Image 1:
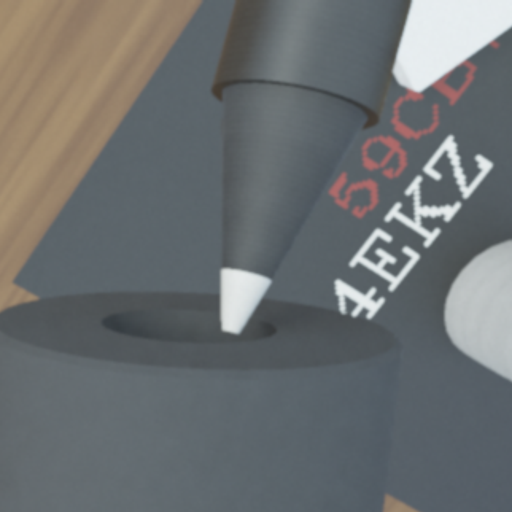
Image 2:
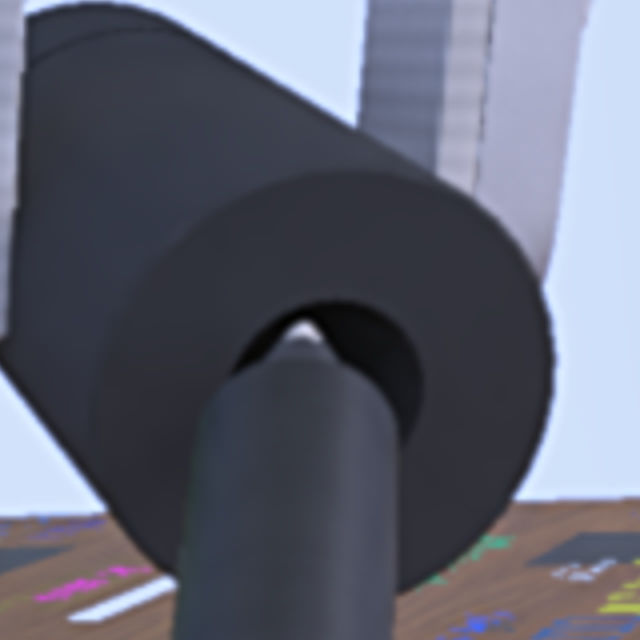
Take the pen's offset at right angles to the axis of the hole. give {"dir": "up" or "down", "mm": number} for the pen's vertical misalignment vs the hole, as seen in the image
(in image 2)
{"dir": "up", "mm": 3}
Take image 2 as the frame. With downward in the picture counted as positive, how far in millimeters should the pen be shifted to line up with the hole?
+3 mm
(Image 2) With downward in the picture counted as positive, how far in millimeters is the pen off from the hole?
-3 mm
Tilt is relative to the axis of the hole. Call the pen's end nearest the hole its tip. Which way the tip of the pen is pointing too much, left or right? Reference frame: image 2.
It points too much to the right.
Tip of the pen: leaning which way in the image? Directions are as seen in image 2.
Right
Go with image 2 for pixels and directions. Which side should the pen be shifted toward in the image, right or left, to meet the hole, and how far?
Right, 1 mm
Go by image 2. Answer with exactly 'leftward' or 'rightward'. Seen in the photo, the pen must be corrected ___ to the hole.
rightward
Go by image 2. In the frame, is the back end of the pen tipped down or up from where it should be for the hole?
down
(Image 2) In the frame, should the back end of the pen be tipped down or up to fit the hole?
up
